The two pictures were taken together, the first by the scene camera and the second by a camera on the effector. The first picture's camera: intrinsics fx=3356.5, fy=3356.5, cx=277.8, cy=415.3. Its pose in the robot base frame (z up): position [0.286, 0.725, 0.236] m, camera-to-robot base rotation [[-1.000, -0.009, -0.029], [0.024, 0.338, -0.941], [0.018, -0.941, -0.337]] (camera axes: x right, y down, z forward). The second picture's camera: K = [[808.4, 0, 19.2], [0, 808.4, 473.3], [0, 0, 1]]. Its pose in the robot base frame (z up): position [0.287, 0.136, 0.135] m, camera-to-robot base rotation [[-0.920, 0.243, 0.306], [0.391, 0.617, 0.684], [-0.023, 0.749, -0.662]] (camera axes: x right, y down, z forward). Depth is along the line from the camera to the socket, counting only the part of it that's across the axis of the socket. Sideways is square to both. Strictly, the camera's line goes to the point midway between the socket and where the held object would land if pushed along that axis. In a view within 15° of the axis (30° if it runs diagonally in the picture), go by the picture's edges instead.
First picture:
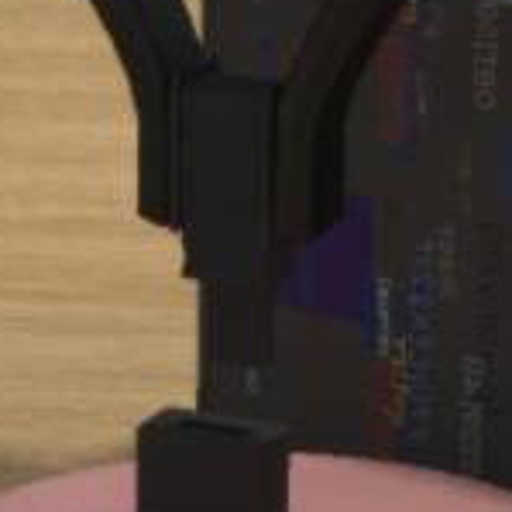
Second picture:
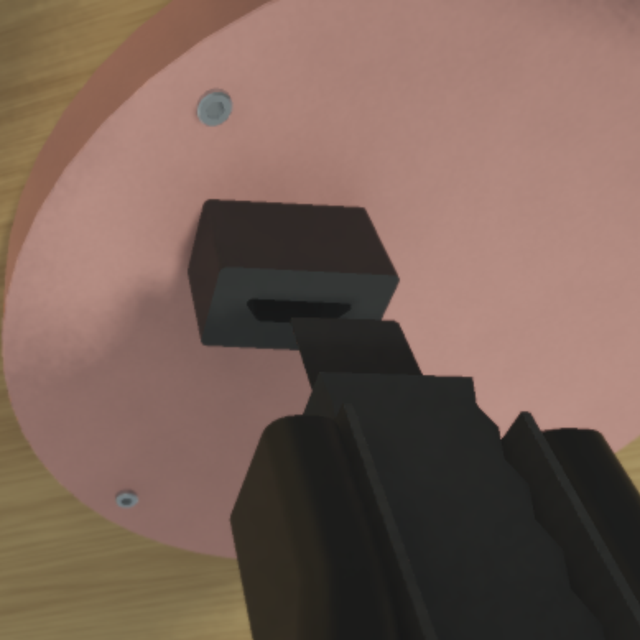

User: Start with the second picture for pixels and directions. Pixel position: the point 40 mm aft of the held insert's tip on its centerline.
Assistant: (454, 626)
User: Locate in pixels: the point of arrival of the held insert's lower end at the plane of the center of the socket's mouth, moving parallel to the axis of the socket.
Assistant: (321, 277)
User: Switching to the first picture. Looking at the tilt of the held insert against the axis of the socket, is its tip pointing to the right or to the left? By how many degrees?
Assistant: 0°
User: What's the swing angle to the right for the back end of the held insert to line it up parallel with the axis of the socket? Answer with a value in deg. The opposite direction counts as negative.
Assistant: 0
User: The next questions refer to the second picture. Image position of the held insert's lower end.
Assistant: (340, 326)
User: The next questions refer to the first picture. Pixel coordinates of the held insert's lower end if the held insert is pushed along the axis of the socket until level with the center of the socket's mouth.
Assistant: (235, 419)
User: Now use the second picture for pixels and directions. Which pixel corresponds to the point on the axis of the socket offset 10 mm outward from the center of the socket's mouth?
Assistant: (313, 362)
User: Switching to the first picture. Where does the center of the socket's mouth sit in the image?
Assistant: (213, 427)
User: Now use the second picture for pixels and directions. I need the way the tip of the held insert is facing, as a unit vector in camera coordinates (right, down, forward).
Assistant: [0.02, -0.75, 0.66]
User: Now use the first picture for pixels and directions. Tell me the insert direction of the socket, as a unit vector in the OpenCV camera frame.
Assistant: [-0.02, 0.94, 0.34]
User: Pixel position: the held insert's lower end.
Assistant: (236, 362)
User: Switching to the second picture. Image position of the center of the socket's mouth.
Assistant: (296, 312)
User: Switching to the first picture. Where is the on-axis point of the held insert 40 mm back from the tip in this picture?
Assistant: (239, 125)
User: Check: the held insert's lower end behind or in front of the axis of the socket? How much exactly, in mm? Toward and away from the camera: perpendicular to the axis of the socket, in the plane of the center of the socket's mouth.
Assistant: Behind, 4.3 mm
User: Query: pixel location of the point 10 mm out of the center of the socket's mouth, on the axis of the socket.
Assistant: (213, 369)
